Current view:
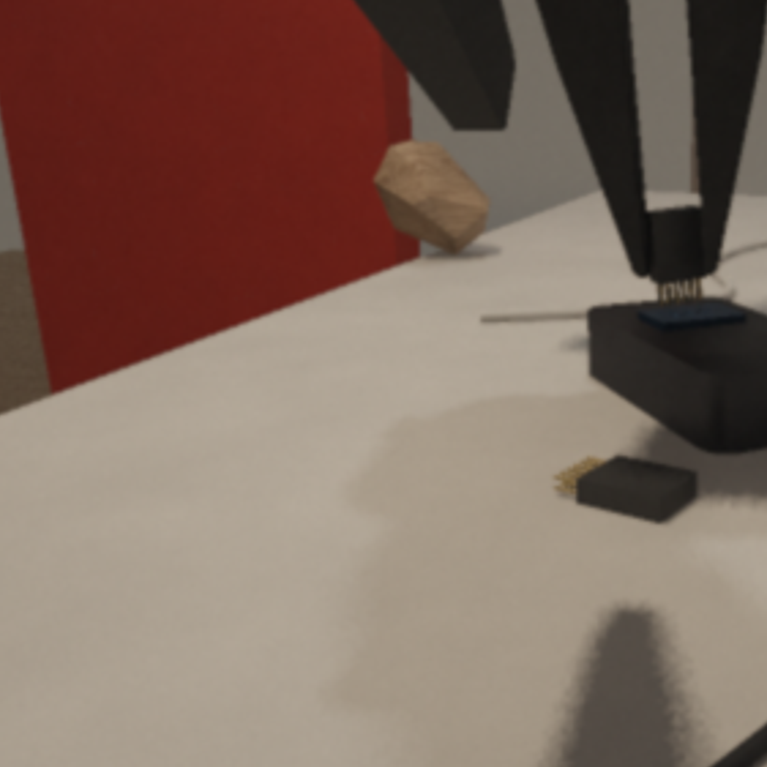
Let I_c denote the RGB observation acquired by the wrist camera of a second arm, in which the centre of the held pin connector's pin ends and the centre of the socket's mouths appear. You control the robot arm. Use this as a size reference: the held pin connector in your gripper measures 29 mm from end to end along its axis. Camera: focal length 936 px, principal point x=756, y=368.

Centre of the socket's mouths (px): x=691, y=312
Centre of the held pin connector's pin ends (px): x=680, y=301
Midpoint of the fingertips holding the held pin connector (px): x=677, y=272
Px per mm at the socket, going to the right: 3.3
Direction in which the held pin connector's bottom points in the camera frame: [0.05, 0.94, 0.34]
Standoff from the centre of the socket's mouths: 0.0022 m
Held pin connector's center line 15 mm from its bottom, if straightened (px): x=681, y=252
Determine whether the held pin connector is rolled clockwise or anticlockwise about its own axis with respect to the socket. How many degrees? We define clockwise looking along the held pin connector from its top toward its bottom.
Hard to tell from this view: somewhere between 10 degrees clockwise and 19 degrees anticlockwise. I'd look again from closer, or from another side.
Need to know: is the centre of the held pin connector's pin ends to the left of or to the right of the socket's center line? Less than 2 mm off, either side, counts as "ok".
Left
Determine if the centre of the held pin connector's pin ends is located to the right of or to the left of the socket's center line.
Left
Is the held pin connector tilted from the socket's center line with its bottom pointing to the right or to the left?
Right
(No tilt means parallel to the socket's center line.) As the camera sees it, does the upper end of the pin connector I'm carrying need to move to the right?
Yes
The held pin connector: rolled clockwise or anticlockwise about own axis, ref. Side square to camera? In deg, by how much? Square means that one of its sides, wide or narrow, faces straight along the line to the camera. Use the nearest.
Hard to tell from this view: probably between 4 degrees anticlockwise and 33 degrees anticlockwise. I'd look again from closer, or from another side.
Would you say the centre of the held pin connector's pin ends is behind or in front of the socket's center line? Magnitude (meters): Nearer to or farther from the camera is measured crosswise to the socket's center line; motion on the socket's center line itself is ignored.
Unclear from this view: probably between 0.0010 m behind and 0.0170 m behind. I'd look again from closer, or from another side.
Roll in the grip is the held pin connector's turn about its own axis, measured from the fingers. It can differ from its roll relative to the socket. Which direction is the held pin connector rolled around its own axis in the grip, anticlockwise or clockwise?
Anticlockwise
